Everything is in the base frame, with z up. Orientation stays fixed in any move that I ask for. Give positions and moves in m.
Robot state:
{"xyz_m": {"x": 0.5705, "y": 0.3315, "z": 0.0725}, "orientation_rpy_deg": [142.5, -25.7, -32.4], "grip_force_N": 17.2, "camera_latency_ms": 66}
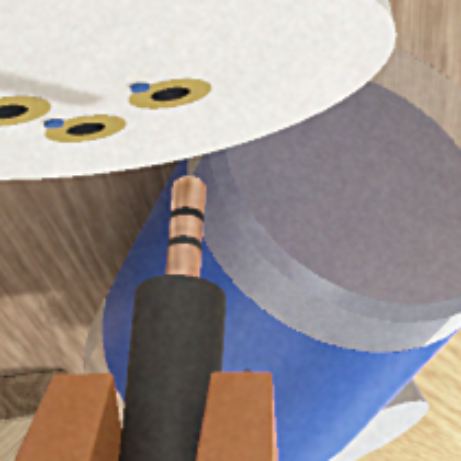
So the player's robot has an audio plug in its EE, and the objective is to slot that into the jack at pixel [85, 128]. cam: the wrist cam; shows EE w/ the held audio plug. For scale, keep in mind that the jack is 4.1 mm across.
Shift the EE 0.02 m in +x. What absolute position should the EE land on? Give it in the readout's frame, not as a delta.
{"x": 0.5905, "y": 0.3315, "z": 0.0725}
